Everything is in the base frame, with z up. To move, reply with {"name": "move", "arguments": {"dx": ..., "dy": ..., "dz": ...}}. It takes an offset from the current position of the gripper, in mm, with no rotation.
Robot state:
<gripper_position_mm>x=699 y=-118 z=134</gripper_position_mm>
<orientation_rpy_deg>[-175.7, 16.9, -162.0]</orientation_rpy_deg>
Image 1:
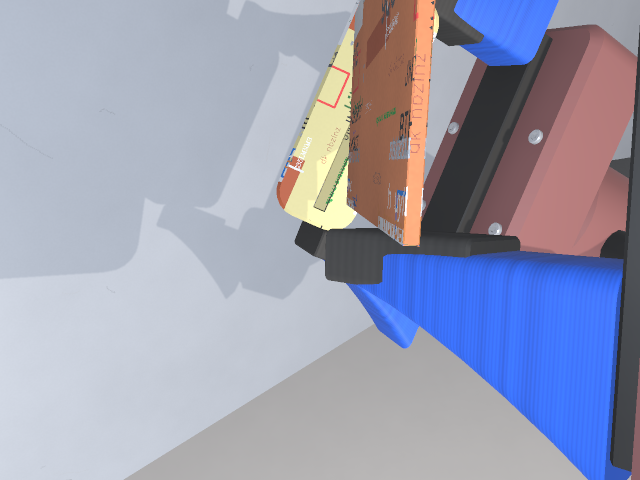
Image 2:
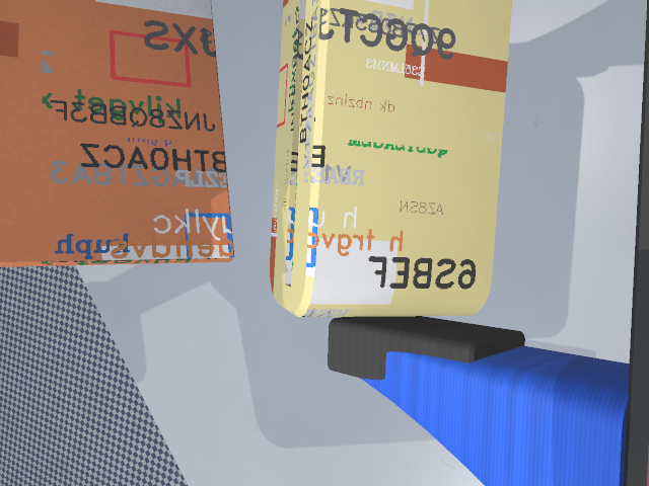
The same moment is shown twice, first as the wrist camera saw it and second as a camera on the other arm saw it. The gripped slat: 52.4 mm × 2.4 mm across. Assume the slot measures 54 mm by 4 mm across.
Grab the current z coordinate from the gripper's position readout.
134 mm
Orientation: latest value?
[-175.7, 16.9, -162.0]
